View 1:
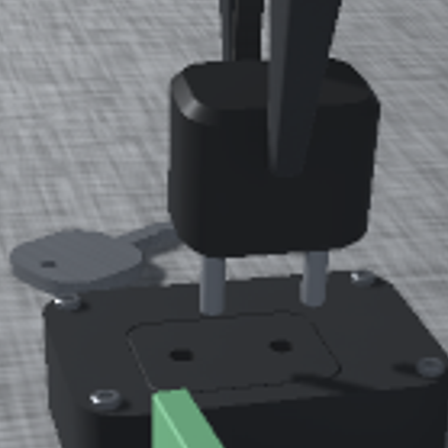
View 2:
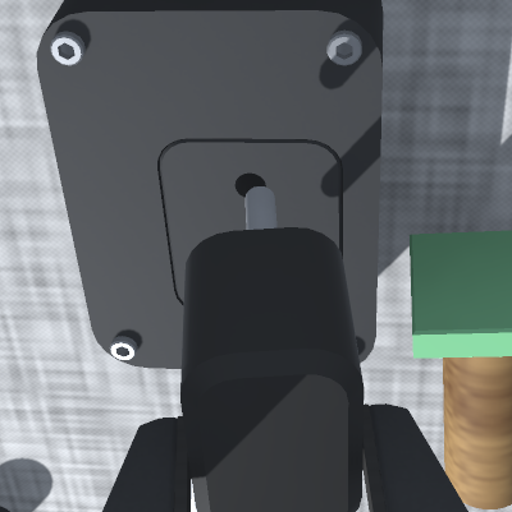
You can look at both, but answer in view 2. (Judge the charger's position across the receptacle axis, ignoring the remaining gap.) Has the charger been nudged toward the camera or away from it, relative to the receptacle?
Toward it
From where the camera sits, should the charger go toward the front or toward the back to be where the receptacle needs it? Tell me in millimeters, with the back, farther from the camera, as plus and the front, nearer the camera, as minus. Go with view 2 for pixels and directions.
+5.2 mm
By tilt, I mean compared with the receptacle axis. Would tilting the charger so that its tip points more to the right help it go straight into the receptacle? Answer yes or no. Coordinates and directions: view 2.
yes
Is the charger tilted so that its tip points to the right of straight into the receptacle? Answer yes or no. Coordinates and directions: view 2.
no
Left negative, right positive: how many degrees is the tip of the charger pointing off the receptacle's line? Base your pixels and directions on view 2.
-8°
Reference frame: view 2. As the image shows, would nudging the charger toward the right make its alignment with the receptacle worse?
Yes
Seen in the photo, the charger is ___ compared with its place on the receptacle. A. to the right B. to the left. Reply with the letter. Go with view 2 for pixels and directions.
A
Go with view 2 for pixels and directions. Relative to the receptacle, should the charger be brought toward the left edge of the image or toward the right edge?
It should be brought toward the left edge.
